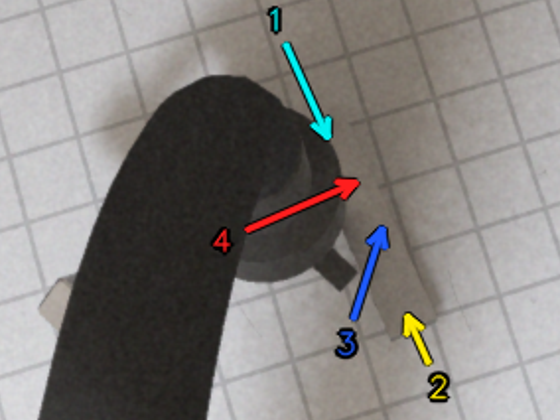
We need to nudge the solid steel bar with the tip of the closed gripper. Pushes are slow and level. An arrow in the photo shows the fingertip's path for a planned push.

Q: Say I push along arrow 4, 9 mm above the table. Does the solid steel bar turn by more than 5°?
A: Yes
